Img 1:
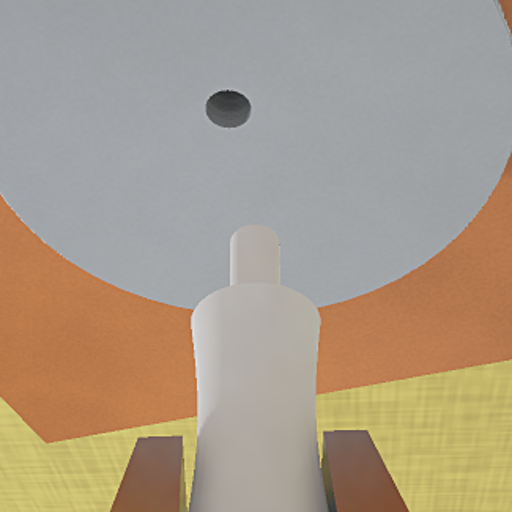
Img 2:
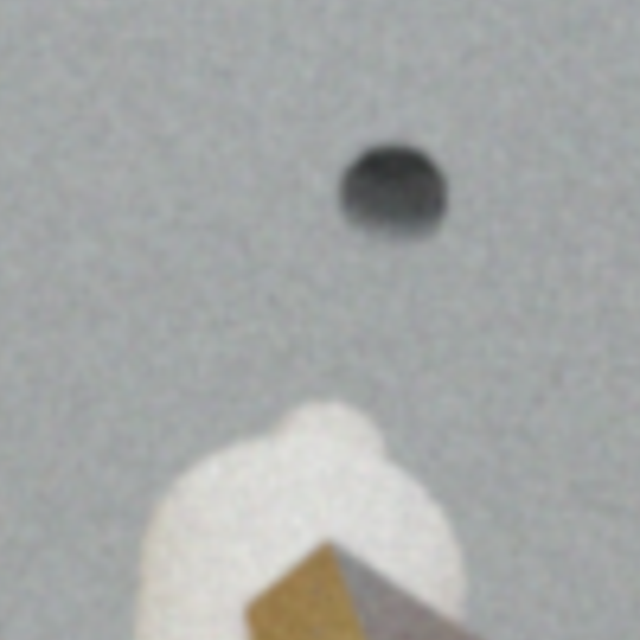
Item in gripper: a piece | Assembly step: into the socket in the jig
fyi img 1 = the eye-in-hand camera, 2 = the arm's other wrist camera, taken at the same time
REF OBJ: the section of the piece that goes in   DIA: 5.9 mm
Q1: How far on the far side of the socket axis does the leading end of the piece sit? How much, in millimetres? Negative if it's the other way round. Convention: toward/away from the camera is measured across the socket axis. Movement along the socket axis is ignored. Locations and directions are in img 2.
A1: 4
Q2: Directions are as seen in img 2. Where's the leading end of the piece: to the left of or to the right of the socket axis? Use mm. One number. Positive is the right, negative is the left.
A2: -3
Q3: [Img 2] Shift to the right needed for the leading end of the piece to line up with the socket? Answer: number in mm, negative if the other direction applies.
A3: 3
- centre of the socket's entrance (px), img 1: x=228, y=109
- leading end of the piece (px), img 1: x=254, y=240
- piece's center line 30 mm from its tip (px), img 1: x=257, y=467
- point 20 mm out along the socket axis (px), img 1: x=220, y=201
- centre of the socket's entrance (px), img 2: x=393, y=196
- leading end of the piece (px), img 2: x=327, y=455
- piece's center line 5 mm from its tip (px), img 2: x=318, y=501
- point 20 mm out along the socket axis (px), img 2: x=389, y=329
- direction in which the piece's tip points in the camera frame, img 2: [0.14, -0.31, 0.94]
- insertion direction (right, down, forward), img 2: [0.08, -0.31, 0.95]
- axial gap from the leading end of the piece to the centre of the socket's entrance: 27 mm
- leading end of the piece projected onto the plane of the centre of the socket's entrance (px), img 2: x=344, y=251
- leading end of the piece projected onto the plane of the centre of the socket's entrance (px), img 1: x=260, y=107
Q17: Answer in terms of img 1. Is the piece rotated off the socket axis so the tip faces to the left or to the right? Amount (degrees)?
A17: left, 2 deg
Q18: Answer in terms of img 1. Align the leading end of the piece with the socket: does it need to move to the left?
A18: yes
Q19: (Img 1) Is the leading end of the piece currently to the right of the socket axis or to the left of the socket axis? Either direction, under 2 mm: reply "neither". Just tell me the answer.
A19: right
